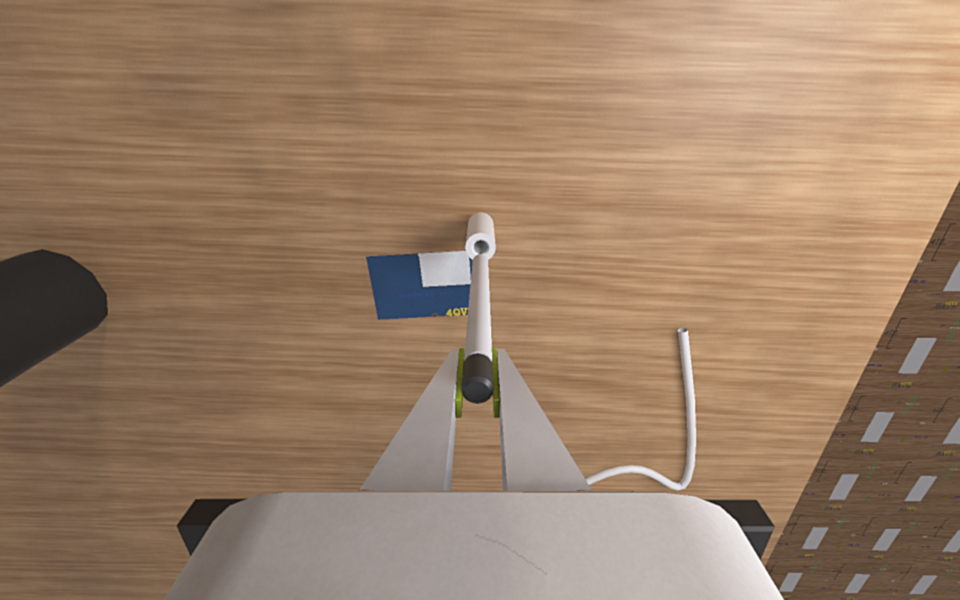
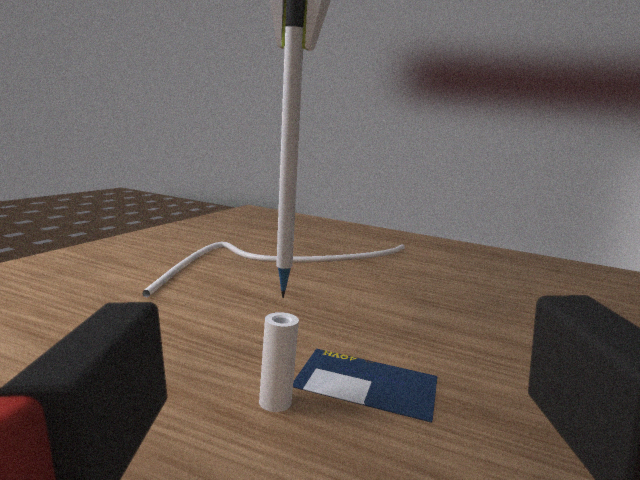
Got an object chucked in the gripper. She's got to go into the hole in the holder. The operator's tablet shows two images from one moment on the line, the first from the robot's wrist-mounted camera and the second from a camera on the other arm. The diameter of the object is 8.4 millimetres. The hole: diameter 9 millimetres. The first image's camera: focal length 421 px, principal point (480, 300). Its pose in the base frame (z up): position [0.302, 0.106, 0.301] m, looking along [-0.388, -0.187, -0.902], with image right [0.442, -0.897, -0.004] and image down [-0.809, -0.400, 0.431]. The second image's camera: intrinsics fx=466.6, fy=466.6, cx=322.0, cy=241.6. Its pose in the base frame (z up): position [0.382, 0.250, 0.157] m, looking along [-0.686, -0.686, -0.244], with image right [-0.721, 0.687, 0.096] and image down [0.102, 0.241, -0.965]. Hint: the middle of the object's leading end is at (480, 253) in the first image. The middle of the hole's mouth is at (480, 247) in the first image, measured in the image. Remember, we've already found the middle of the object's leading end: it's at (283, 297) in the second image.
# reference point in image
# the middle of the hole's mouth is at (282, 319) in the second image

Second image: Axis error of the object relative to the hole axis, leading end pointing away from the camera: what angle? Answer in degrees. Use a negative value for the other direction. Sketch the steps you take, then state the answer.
If it were straight, the object would be seen about 69° from end-on
It's seen about 64° from end-on
Its tail end leans 69 - 64 = 5° nearer to the camera, so its leading end points further from the camera
Answer: 5
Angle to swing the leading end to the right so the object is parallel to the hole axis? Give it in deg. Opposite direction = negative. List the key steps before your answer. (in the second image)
Leading end at (283, 297)
50 mm back along its center line: (286, 208)
If it were straight, that would be at (290, 206)
The difference has a component of 3.2 px to the left
At about 1.97 px/mm, that's 3.2 / 1.97 = 1.6 mm
Its tail end leans asin(1.6 / 50) = 2° that way, so its leading end points to the right
Answer: -2
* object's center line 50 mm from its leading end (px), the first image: (479, 278)
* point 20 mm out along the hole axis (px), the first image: (480, 258)
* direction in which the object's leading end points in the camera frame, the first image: [0.01, -0.35, 0.94]
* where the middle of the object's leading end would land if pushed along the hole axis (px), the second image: (281, 319)
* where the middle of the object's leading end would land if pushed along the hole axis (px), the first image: (480, 246)
